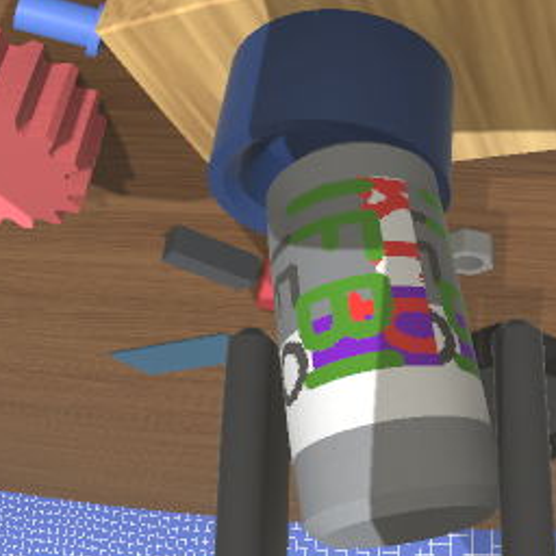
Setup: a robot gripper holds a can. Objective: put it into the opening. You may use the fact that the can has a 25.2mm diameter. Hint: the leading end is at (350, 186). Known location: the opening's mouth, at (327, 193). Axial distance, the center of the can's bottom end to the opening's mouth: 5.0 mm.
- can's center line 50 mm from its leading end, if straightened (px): (324, 534)
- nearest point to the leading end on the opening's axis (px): (324, 220)
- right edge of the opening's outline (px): (420, 203)
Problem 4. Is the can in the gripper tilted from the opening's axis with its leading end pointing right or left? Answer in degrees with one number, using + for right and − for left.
-11
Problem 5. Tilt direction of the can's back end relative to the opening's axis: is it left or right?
right
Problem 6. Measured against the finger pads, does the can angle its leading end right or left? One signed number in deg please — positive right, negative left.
-10
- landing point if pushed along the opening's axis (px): (353, 158)
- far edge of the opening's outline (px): (324, 237)
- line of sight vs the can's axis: 55°
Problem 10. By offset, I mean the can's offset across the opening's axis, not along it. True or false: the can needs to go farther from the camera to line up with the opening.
True
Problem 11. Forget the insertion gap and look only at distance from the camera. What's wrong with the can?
Too close to the camera.
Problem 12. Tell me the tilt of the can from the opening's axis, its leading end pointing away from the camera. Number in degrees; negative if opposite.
4
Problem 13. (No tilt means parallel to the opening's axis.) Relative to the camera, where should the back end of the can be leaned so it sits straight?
Away from the camera
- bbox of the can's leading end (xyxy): [278, 141, 420, 225]
